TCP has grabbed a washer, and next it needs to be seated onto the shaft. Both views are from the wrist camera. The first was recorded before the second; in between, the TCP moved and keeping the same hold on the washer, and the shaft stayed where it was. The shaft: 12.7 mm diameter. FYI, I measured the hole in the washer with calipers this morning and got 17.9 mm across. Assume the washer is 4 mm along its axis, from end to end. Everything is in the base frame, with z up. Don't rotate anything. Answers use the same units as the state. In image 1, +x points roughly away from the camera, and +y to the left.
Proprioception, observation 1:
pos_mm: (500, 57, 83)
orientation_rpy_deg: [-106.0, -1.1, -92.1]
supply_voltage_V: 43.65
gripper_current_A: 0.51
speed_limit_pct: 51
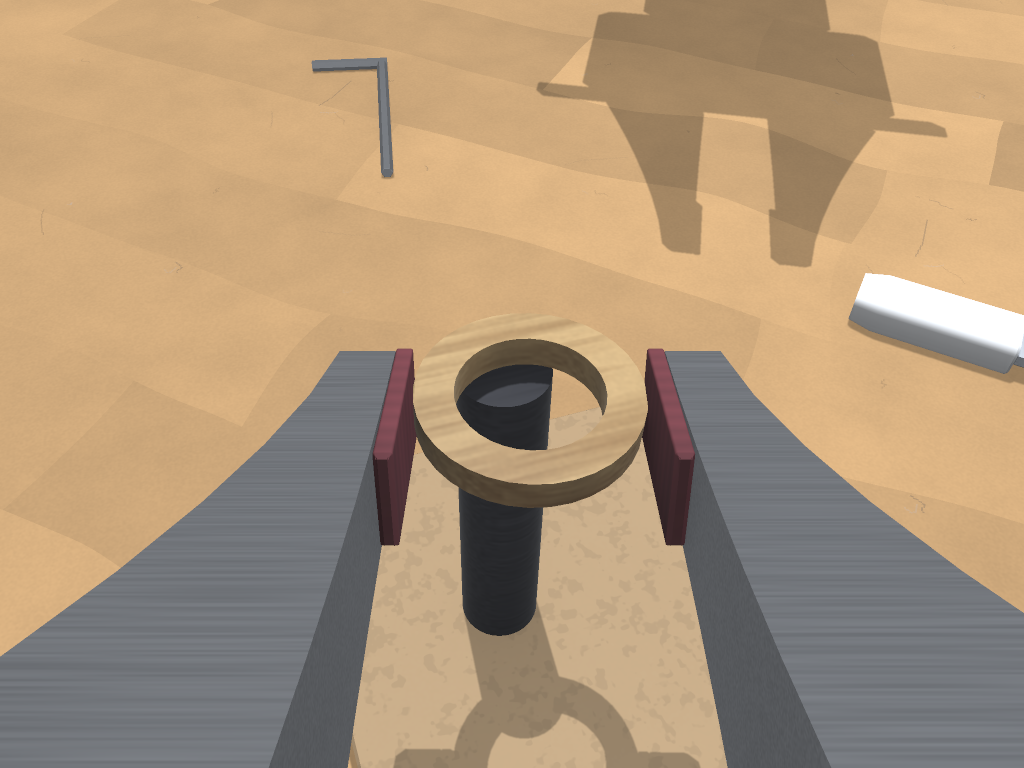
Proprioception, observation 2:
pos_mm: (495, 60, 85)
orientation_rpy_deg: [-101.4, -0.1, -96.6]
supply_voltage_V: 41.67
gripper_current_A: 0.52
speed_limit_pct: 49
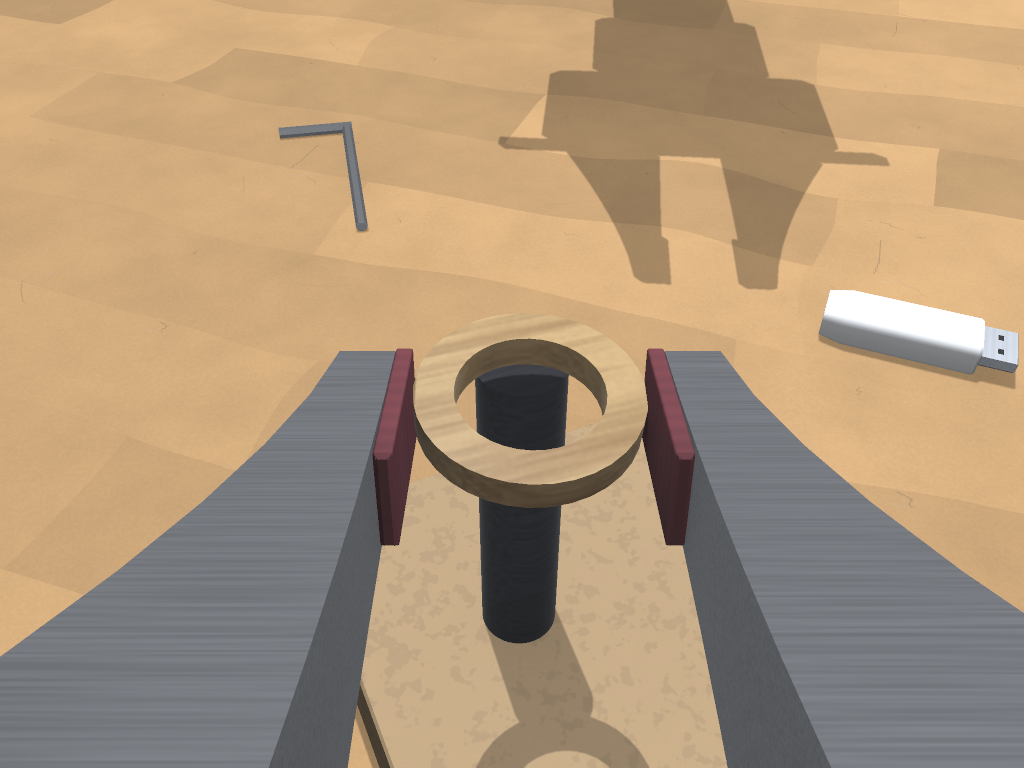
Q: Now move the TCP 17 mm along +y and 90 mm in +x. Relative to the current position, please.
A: (90, 17, 0)
